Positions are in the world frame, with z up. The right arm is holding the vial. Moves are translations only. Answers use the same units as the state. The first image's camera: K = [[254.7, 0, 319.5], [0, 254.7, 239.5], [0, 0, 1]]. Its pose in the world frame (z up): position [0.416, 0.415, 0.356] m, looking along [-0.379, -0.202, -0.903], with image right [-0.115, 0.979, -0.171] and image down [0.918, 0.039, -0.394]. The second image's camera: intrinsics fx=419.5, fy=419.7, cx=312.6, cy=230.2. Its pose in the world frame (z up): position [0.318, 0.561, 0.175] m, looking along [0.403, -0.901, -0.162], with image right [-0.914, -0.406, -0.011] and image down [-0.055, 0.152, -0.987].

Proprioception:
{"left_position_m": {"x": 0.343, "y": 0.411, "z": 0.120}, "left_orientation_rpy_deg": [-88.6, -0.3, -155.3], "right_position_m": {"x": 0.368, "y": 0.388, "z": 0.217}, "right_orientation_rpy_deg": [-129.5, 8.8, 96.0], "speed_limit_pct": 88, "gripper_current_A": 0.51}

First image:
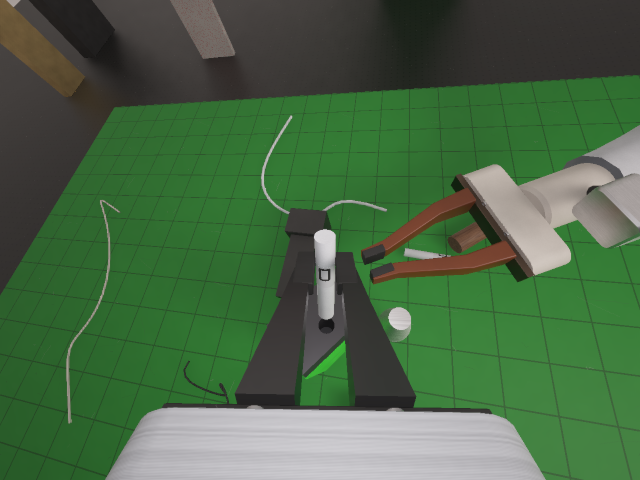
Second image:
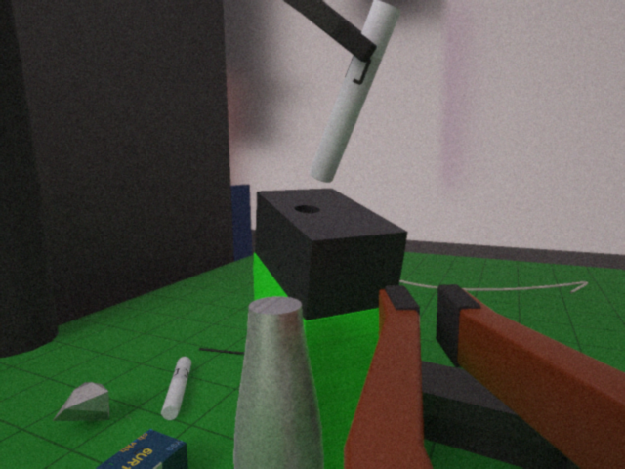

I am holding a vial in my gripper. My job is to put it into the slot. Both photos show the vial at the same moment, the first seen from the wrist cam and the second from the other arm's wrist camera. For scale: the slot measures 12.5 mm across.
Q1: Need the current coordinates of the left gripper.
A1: {"x": 0.343, "y": 0.411, "z": 0.120}
